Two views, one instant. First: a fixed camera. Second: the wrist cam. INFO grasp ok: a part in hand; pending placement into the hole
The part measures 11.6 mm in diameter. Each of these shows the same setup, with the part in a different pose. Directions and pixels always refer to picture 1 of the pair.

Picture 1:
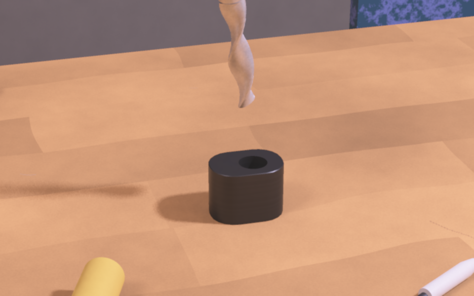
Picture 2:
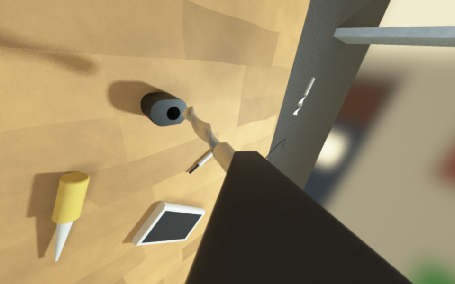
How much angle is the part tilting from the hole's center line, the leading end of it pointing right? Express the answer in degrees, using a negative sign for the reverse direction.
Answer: +7
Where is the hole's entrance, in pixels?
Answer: [252, 162]

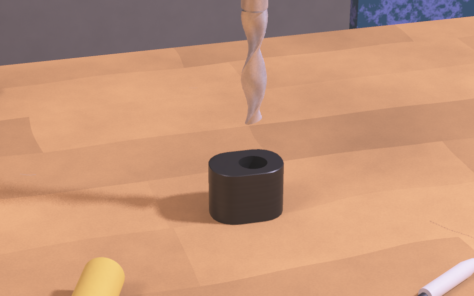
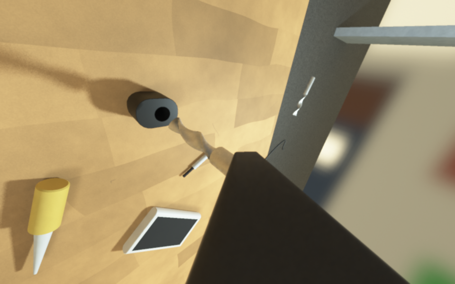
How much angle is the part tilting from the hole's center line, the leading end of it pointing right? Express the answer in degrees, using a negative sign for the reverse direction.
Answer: 0
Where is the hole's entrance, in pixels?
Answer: [252, 162]

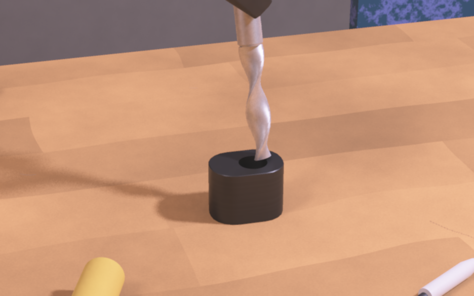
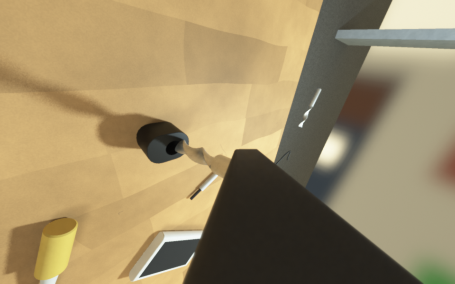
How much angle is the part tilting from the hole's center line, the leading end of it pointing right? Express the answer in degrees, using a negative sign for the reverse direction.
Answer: +7
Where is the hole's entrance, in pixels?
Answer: [252, 162]
